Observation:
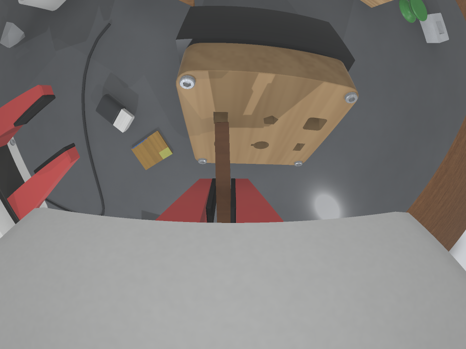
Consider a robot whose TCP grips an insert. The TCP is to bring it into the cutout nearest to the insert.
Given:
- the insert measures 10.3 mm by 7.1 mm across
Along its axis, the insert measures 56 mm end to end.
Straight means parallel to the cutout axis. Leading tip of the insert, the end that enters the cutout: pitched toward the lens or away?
Toward the lens
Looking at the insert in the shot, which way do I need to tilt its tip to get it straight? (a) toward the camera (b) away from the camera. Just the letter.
b
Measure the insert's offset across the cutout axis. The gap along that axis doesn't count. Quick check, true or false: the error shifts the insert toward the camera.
False
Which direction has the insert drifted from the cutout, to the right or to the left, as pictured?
It has drifted to the right.
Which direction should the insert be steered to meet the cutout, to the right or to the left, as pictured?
It should be steered to the left.
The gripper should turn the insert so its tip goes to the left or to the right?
So the tip goes to the right.
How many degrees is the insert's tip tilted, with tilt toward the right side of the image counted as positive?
-3°
